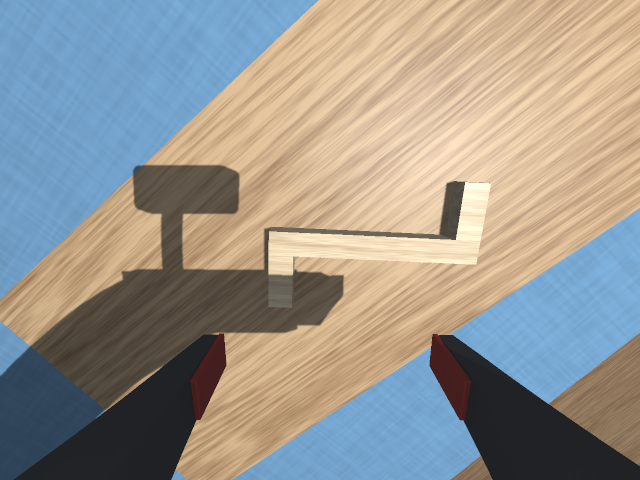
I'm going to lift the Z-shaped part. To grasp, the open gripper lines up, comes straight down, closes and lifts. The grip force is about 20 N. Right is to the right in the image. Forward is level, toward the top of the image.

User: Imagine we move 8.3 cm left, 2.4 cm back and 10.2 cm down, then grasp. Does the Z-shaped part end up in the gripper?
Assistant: No
